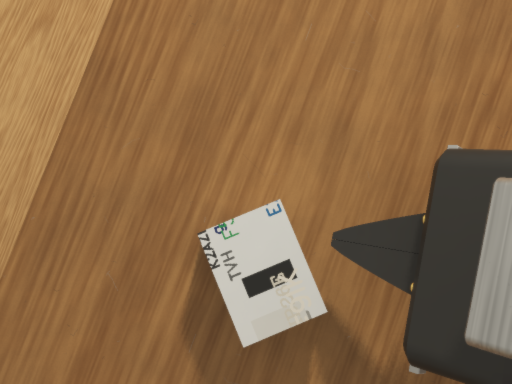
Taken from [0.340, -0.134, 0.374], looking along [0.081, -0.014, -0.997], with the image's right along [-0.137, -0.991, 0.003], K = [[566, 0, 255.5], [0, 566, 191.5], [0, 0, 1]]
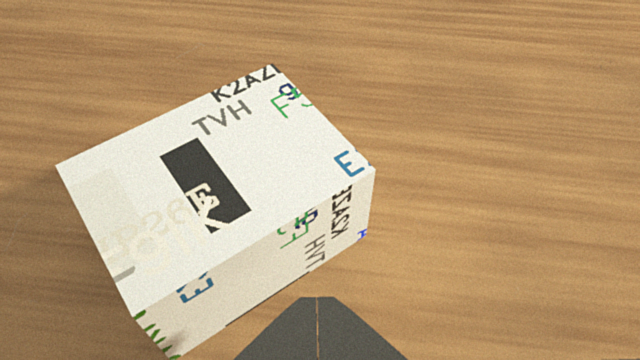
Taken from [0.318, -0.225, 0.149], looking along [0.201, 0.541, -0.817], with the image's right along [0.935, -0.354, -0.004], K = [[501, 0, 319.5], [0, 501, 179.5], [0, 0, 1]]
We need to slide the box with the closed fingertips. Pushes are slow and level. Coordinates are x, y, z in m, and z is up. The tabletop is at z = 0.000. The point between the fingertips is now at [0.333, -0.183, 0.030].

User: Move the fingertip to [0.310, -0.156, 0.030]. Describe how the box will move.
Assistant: It slides, and turns clockwise by about 15° (seen from above).

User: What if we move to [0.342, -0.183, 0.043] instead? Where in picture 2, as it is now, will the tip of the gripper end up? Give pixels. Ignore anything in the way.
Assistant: [355, 280]

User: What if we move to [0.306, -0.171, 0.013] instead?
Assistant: [209, 329]

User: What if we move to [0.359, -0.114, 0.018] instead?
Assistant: [319, 120]

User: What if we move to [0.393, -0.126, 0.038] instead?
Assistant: [432, 77]
